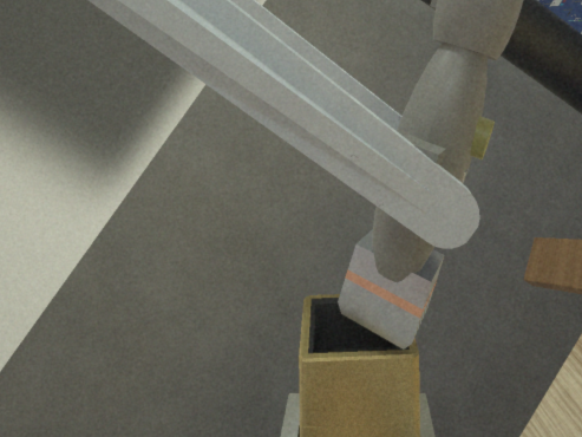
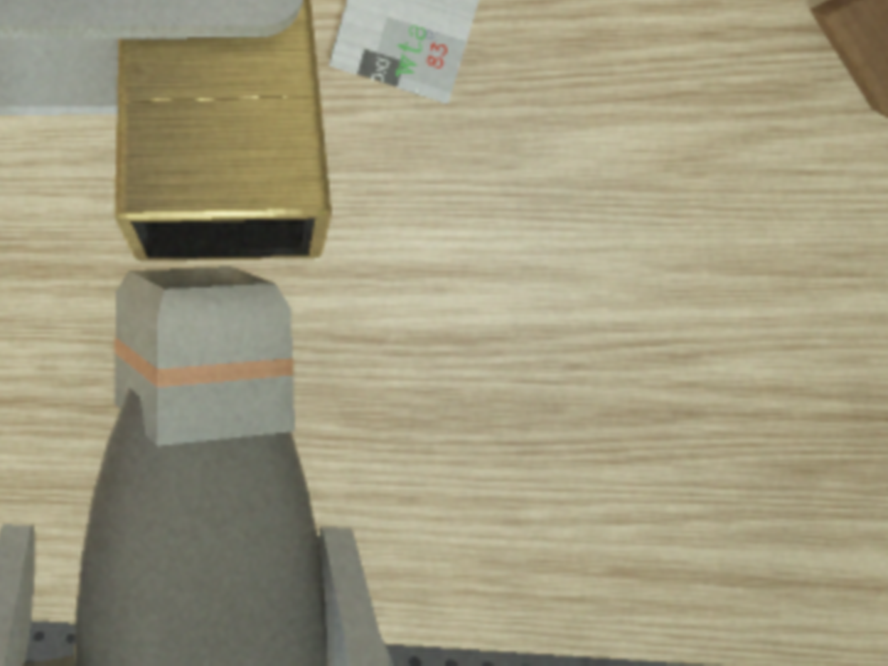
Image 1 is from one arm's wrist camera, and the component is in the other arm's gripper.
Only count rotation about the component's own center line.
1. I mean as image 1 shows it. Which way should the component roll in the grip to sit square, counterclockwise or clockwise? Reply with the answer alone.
Counterclockwise

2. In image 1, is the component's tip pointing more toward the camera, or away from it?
Away

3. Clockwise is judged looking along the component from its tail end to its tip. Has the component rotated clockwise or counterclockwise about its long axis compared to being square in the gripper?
Clockwise
